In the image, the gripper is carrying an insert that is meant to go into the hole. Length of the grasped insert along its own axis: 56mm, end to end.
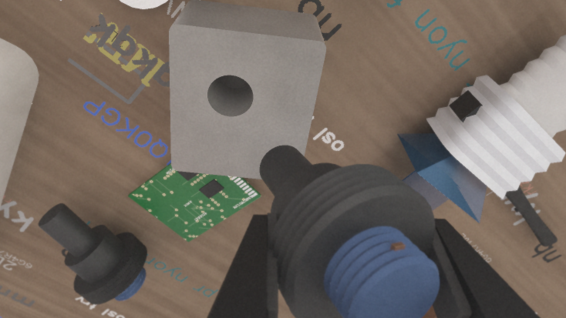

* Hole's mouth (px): (230, 96)
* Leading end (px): (280, 165)
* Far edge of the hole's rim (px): (229, 116)
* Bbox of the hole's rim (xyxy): [207, 75, 253, 116]
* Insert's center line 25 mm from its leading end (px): (319, 210)
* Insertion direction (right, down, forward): [0.01, -0.55, 0.83]
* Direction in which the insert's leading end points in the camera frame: [-0.35, -0.41, 0.84]
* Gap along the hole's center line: 22.1 mm
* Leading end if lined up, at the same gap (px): (223, 131)
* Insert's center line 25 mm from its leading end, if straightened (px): (282, 224)
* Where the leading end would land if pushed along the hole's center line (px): (279, 127)
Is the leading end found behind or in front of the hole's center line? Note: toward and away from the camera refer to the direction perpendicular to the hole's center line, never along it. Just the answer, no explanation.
Behind
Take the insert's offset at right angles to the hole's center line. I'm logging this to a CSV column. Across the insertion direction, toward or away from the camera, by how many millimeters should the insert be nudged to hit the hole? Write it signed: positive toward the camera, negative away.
10.5
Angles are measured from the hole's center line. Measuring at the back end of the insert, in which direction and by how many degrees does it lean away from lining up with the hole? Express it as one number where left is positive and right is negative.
-21°
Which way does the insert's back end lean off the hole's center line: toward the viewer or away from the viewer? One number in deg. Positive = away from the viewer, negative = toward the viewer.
-9
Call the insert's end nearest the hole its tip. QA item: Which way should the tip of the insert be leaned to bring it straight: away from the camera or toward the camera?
The tip should be leaned 9° toward the camera.
